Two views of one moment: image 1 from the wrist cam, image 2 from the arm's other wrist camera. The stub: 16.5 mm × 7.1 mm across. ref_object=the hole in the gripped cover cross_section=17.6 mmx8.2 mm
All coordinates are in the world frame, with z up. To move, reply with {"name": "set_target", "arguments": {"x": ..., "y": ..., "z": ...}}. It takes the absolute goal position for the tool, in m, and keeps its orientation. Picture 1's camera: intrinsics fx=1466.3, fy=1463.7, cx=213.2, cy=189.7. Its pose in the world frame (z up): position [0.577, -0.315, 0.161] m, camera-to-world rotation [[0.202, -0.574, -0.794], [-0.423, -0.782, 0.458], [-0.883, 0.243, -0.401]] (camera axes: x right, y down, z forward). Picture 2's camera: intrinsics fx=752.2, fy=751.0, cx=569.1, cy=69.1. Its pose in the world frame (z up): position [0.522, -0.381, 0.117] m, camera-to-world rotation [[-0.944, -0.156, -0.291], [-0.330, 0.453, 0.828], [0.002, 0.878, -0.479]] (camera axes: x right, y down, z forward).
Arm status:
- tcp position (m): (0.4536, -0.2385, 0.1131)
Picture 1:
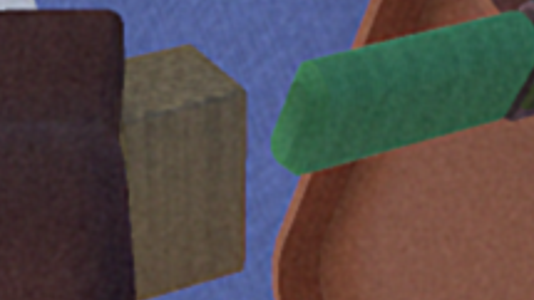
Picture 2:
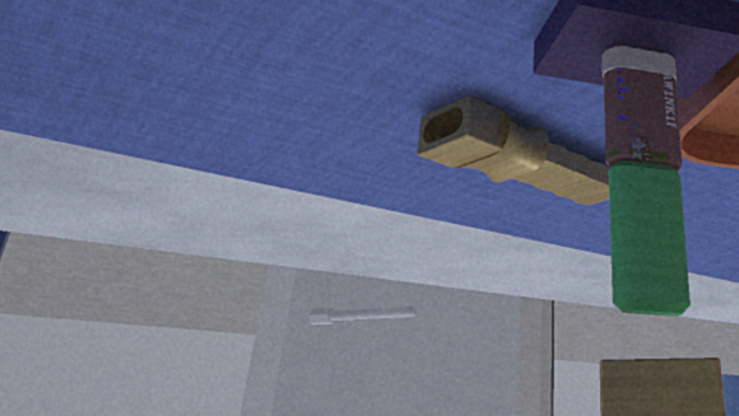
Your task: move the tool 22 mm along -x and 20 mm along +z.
{"name": "set_target", "arguments": {"x": 0.4316, "y": -0.2385, "z": 0.1331}}
